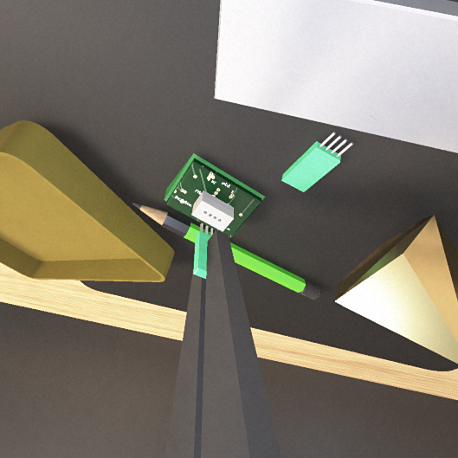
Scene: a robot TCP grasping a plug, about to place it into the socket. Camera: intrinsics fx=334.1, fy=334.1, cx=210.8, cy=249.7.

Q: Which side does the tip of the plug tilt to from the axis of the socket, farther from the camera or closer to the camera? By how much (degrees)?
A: farther, 1°

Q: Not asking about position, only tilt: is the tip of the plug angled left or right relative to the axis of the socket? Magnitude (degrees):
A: left, 3°

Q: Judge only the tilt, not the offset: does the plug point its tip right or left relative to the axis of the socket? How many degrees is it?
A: left, 3°

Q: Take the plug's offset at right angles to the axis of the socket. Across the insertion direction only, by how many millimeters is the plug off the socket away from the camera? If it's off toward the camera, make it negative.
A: +1.5 mm

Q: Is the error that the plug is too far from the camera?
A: Yes

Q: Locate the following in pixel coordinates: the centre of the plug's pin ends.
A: (209, 227)

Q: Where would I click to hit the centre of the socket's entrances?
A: (212, 216)

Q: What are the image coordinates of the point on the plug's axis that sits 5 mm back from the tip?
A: (209, 234)

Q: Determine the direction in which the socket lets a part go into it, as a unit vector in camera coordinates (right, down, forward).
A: [0.06, -0.65, 0.75]

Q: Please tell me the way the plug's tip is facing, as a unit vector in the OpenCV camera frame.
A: [0.00, -0.65, 0.76]

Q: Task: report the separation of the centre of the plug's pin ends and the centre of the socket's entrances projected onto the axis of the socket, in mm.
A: 6.5 mm

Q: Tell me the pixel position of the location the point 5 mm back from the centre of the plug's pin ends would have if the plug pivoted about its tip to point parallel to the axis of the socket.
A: (208, 234)

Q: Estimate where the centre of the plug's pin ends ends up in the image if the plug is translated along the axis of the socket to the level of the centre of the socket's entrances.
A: (210, 219)
